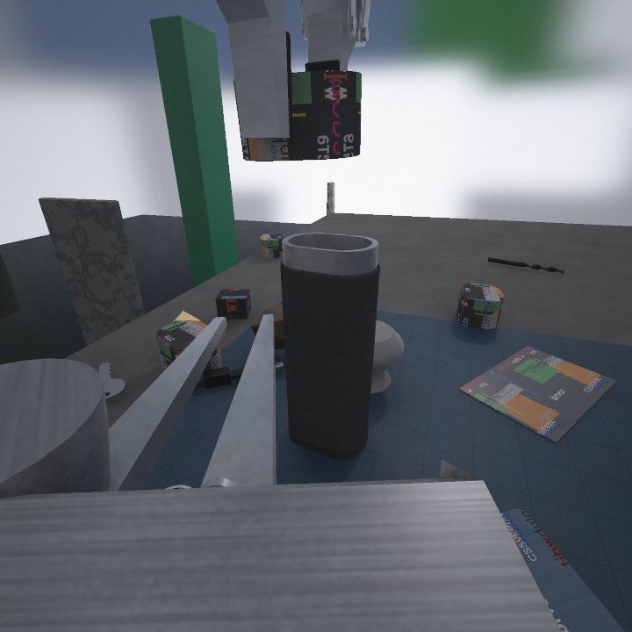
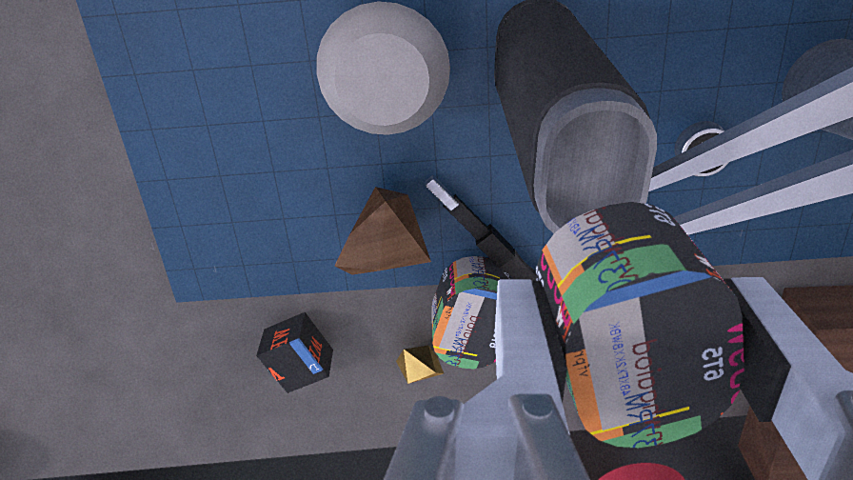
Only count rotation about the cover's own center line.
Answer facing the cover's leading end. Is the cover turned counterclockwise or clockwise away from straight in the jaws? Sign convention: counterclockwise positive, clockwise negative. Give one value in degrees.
-16
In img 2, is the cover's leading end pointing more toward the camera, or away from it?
Away
